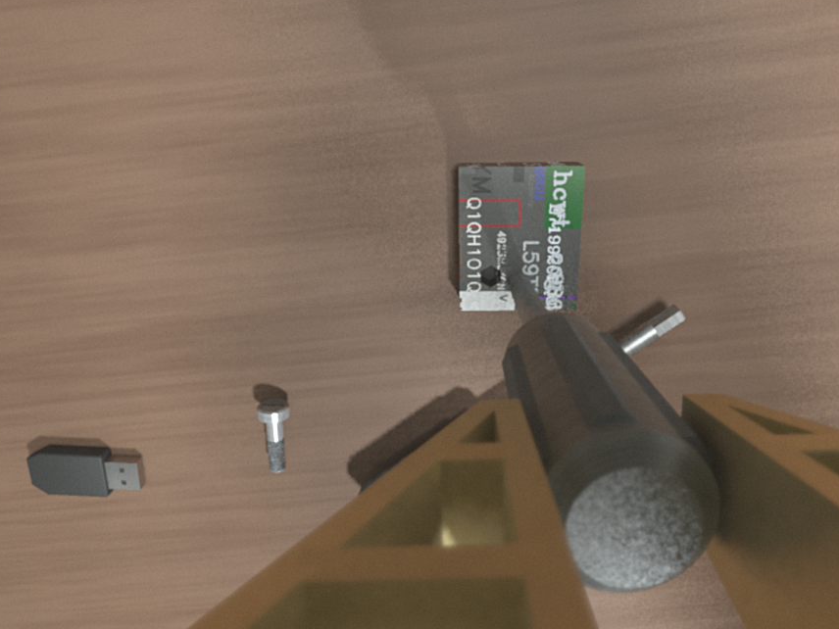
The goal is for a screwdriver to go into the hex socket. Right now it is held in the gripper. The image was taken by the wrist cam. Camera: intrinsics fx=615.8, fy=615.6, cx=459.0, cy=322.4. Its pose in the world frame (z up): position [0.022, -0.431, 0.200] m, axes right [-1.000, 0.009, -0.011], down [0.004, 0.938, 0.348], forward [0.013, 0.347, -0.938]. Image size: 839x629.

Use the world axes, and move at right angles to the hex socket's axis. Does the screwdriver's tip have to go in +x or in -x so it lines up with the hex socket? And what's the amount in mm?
9.0 mm +x
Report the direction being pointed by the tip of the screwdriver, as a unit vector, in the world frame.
[0.01, 0.09, -1.00]
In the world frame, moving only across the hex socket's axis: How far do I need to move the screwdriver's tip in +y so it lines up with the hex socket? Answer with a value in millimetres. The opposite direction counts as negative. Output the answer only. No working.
-2.0
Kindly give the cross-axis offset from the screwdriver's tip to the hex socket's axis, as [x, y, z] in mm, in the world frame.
[9.0, -2.0, 0.0]
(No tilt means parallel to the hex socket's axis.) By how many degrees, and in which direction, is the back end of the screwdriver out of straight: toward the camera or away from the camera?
5.1°, toward the camera
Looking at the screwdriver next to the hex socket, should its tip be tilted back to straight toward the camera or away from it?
Its tip should be tilted back toward the camera.
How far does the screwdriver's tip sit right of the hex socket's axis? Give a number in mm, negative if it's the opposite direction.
+8.3
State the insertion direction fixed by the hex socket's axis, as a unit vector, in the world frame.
[0.00, 0.00, -1.00]
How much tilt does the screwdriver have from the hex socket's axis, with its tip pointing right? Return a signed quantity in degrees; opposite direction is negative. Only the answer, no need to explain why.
-1.7
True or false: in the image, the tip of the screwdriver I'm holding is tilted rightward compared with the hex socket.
False
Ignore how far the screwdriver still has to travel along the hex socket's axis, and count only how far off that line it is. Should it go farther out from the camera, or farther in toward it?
Farther in toward the camera, 3.8 mm.
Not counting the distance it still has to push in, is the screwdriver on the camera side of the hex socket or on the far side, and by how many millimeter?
On the far side, 3.8 mm.
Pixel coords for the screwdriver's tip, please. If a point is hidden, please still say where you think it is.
(519, 283)
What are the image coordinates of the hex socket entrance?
(490, 276)
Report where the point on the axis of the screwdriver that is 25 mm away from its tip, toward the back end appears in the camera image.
(527, 301)
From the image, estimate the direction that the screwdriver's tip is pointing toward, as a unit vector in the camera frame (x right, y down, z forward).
[0.00, -0.26, 0.97]
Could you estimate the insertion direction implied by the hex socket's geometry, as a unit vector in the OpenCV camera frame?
[0.01, -0.35, 0.94]
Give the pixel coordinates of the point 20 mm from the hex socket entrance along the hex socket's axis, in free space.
(493, 296)
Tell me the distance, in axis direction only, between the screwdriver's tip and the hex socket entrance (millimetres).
1.3
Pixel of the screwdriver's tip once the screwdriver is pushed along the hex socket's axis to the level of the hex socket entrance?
(518, 282)
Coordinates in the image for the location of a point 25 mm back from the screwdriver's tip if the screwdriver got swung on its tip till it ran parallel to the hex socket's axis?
(526, 309)
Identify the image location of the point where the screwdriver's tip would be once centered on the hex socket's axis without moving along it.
(490, 277)
